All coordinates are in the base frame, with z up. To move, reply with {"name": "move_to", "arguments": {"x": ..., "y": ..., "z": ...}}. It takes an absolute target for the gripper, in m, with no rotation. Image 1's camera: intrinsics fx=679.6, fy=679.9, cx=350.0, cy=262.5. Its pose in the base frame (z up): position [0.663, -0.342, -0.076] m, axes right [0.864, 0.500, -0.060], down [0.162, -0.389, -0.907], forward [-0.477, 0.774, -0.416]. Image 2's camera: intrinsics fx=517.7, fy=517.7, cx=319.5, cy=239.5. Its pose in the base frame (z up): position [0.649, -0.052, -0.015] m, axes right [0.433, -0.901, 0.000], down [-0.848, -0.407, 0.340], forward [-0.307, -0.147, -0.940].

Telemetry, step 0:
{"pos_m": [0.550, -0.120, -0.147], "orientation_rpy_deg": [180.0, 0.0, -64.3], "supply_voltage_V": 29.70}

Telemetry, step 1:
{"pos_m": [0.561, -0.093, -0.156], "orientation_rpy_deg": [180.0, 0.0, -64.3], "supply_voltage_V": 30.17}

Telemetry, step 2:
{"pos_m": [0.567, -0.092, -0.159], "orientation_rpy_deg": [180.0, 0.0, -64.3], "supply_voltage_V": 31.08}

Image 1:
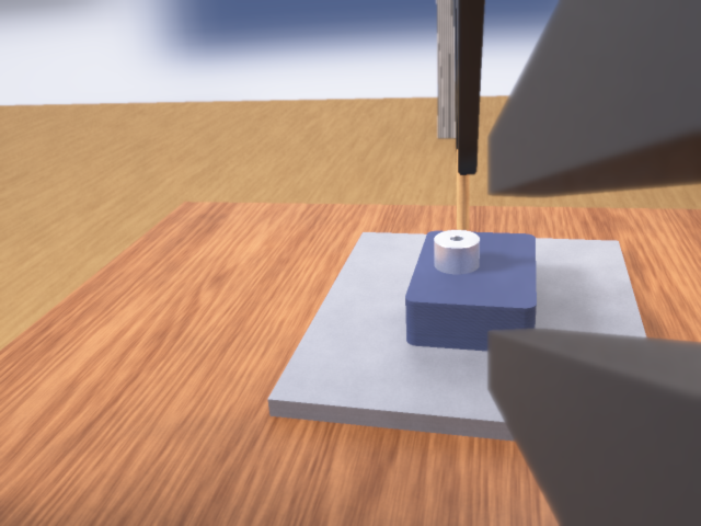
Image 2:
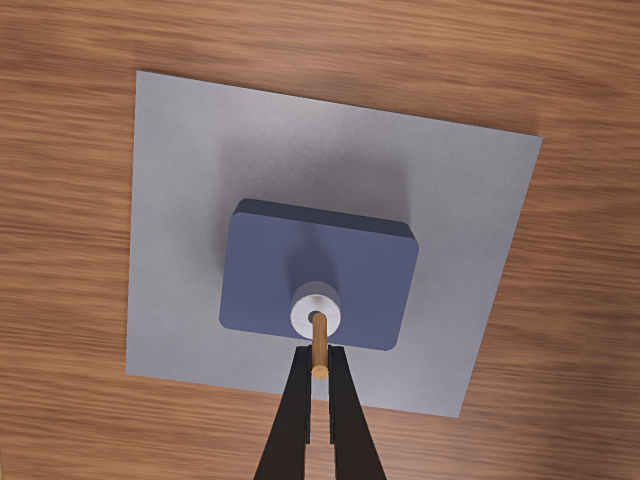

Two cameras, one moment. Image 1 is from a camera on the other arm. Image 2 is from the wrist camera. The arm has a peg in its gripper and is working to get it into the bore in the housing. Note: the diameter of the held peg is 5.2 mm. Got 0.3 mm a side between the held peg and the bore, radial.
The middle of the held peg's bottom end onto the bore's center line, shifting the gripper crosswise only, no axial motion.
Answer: {"name": "move_to", "arguments": {"x": 0.564, "y": -0.092, "z": -0.159}}
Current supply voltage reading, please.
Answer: 31.08 V
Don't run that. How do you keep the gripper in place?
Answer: {"name": "move_to", "arguments": {"x": 0.567, "y": -0.092, "z": -0.159}}
